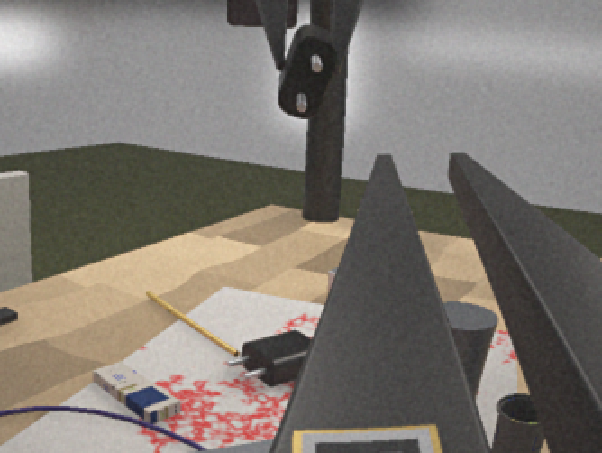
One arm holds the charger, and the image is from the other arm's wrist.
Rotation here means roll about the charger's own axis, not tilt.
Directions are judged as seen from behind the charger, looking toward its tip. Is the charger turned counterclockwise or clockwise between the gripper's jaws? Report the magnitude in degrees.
16.0° counterclockwise
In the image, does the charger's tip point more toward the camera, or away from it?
Toward
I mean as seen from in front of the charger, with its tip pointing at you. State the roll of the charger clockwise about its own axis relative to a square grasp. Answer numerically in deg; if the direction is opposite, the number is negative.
+16.0
